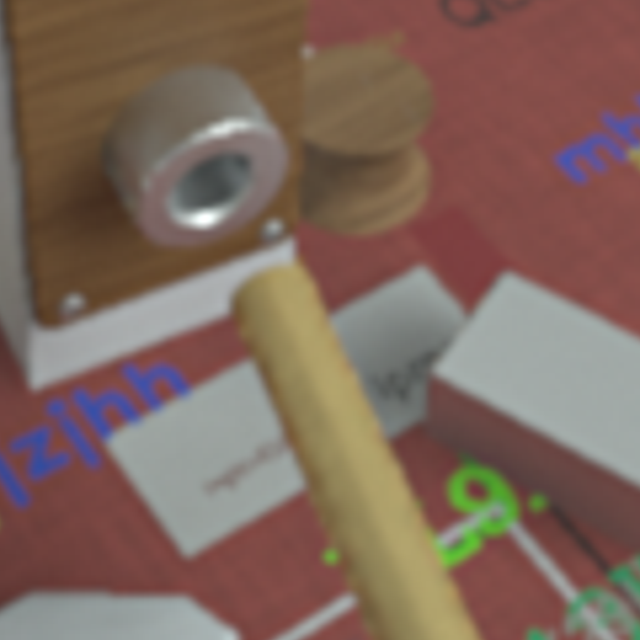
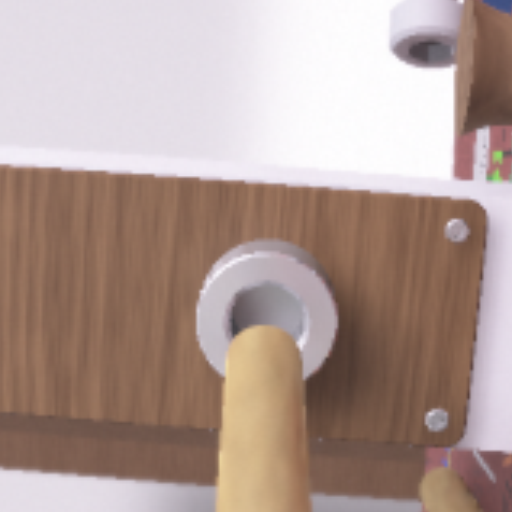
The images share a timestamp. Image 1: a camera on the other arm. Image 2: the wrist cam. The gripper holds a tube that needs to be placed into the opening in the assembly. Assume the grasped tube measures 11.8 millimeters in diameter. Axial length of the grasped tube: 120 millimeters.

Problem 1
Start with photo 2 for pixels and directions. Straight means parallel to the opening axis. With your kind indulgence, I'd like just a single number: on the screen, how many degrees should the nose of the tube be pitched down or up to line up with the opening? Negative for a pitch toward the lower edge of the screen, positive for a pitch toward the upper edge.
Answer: -6°
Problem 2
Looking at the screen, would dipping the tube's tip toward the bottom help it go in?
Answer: Yes
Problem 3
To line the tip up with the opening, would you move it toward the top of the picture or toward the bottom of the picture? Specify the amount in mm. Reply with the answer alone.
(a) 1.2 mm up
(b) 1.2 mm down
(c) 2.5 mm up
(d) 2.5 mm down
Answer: a
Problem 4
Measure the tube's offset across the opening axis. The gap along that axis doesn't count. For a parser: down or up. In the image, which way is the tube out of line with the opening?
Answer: down
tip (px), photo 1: (269, 292)
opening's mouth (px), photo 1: (214, 187)
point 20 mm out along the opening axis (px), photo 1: (274, 284)
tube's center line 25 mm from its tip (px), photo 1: (334, 437)
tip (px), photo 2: (264, 361)
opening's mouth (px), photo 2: (266, 323)
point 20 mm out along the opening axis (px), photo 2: (264, 352)
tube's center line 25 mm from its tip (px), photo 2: (264, 423)
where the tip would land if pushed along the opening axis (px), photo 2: (266, 329)
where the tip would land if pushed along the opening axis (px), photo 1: (206, 190)
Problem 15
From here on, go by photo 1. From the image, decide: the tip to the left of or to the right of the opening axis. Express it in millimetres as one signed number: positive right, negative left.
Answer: -1.1
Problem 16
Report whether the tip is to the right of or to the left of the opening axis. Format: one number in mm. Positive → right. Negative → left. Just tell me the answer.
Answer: -1.1
